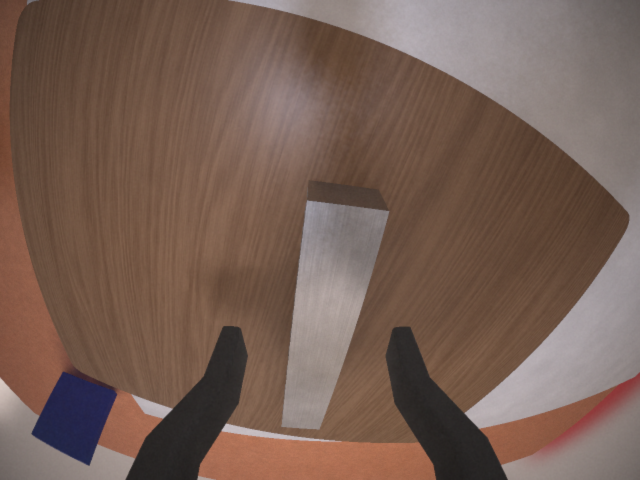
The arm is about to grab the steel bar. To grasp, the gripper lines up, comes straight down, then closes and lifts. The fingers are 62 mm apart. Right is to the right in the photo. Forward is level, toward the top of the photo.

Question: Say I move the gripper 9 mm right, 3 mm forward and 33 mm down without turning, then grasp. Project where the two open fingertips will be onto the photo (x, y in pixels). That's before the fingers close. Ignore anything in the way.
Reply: [273, 288] and [395, 287]

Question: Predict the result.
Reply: It swings in the fingers, since they grip too far from its center of mass.

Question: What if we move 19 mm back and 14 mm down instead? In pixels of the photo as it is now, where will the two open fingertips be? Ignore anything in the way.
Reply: [255, 346] and [378, 346]

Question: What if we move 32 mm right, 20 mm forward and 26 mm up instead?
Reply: [320, 369] and [493, 355]

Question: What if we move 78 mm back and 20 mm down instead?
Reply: [270, 391] and [364, 391]

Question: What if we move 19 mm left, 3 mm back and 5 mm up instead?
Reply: [202, 352] and [345, 357]

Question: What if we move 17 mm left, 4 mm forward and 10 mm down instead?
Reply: [211, 318] and [348, 321]

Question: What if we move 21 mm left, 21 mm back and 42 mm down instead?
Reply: [229, 307] and [335, 310]

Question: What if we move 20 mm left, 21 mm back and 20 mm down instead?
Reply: [222, 336] and [338, 340]

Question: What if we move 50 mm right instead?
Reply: [362, 343] and [488, 333]
